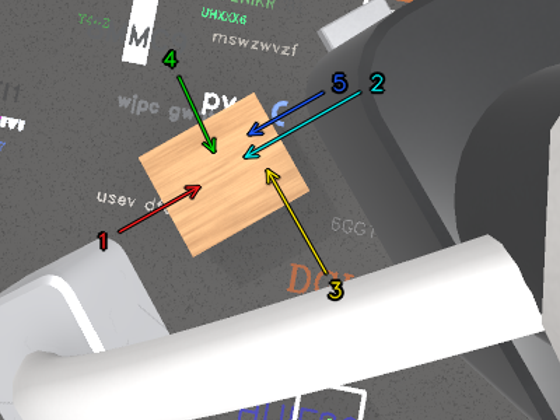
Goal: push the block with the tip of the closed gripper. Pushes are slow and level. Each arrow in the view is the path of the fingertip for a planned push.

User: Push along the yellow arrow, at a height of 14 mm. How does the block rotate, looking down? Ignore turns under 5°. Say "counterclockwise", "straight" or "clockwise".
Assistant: counterclockwise
